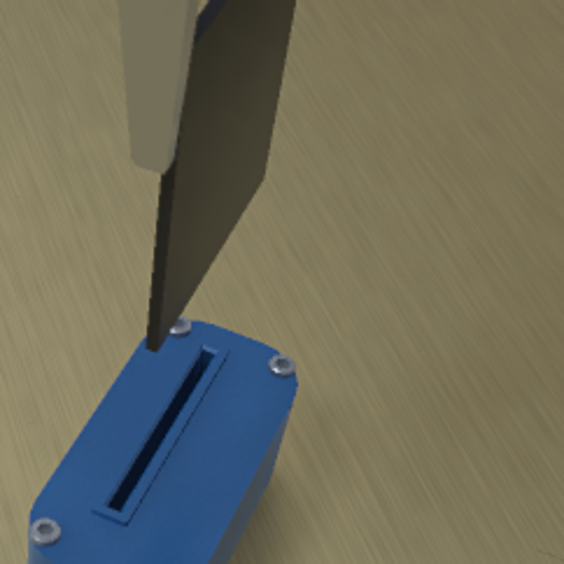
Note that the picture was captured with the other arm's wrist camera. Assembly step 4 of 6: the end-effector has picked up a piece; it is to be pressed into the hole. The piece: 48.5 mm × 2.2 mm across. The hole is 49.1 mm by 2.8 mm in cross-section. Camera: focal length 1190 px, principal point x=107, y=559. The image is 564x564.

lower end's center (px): x=208, y=259
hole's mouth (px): x=164, y=424
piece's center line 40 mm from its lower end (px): x=237, y=52
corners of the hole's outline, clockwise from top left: x=203, y=347, x=215, y=352, x=120, y=509, x=107, y=504
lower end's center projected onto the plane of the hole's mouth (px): x=176, y=429
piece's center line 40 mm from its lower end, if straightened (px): x=248, y=45
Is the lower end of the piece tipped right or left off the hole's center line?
right
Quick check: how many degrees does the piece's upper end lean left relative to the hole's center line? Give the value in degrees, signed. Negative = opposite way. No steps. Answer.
2
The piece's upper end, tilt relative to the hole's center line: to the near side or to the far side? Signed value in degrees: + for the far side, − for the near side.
-3
